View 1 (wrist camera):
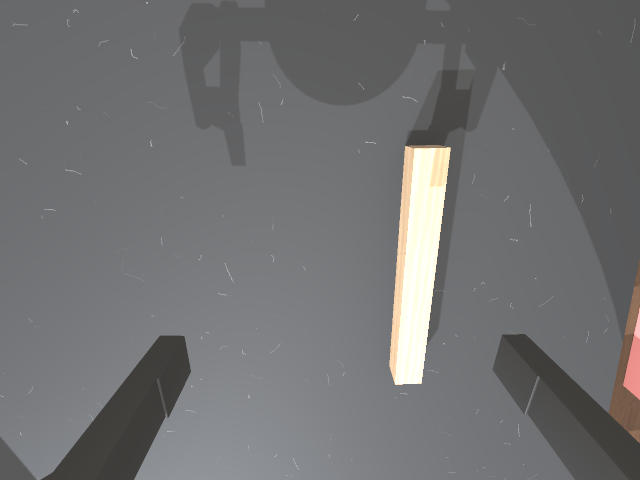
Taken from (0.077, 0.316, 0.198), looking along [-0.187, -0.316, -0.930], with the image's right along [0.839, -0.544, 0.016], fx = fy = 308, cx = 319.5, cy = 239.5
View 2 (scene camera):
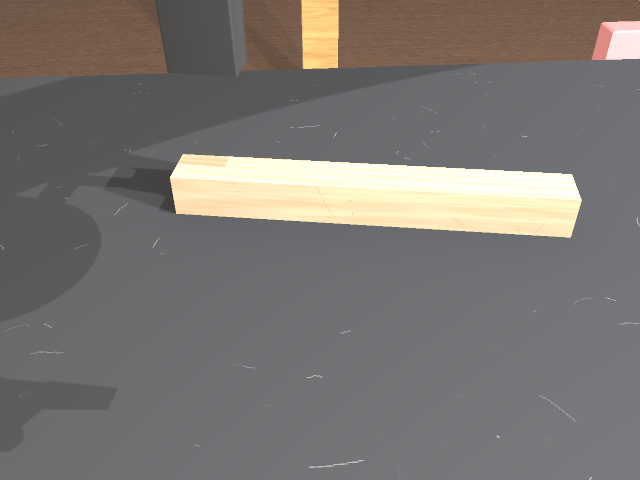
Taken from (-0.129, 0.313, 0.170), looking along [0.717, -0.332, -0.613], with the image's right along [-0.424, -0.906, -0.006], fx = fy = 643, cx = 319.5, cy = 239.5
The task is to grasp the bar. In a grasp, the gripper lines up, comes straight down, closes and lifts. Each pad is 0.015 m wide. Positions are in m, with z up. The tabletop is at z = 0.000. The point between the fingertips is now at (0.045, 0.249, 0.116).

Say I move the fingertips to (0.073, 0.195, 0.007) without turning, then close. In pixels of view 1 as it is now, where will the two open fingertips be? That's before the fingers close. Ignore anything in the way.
(330, 277) and (477, 277)

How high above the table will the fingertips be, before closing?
0.007 m

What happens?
It's held firmly, and lifts cleanly.
